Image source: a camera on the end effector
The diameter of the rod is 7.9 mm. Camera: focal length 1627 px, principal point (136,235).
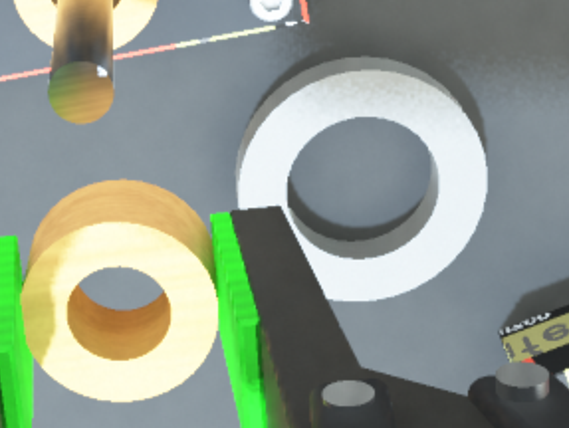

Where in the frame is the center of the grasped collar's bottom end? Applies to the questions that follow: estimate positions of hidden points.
(122,265)
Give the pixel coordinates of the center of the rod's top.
(80,92)
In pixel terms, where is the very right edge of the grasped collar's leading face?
(216,267)
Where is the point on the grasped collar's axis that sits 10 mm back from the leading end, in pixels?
(119,302)
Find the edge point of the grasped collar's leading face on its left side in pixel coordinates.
(29,263)
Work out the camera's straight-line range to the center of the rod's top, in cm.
19.7 cm
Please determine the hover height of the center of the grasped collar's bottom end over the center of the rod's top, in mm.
11.3 mm
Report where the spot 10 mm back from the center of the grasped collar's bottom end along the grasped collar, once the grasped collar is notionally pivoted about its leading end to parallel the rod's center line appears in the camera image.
(123,302)
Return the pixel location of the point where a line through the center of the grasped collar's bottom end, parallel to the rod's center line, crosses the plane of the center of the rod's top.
(121,228)
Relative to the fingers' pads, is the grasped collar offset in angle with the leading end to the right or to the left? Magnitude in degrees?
Right, 5 degrees
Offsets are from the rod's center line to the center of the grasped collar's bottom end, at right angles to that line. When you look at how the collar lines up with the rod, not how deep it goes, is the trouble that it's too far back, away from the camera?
Yes
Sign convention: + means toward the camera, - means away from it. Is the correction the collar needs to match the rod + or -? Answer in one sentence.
The correction is +.
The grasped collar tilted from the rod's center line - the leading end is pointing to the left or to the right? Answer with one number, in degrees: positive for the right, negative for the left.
2
